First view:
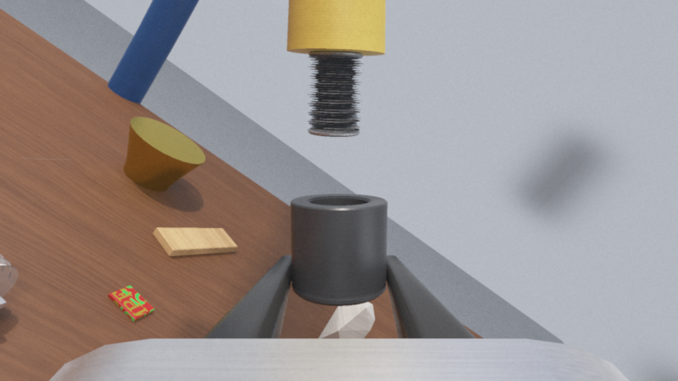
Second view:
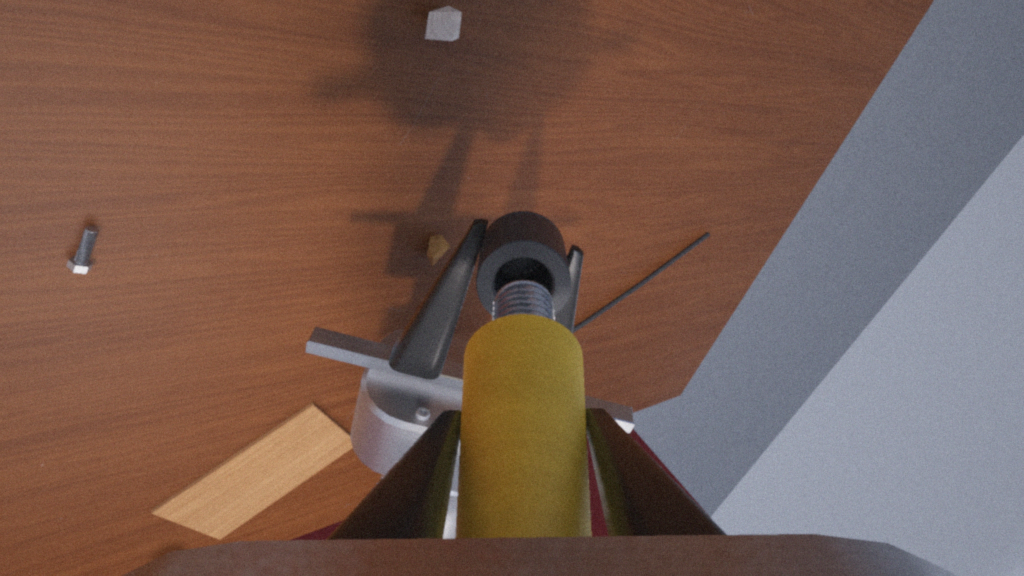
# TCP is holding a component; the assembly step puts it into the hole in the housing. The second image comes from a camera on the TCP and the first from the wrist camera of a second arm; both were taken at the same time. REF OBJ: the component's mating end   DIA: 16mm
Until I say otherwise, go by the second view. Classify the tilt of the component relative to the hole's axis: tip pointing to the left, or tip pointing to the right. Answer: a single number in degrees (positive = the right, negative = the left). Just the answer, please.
+1
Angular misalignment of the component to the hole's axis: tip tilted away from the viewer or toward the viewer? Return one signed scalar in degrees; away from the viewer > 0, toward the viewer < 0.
-8
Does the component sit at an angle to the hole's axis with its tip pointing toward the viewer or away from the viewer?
toward
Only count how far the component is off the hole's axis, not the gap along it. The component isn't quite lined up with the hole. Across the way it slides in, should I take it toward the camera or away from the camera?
away
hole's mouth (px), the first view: [339, 200]
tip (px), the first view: [333, 133]
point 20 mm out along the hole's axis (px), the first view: [339, 131]
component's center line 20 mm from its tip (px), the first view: [335, 62]
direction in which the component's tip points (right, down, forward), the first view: [-0.03, 0.96, 0.27]
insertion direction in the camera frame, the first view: [0.00, 0.99, 0.13]
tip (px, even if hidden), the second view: [523, 303]
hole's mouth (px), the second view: [523, 285]
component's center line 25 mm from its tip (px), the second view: [523, 368]
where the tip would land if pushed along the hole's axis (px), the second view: [522, 272]
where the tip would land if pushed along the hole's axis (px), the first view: [333, 198]
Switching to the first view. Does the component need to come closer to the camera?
Yes.
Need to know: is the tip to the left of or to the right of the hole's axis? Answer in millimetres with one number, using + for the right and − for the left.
-2
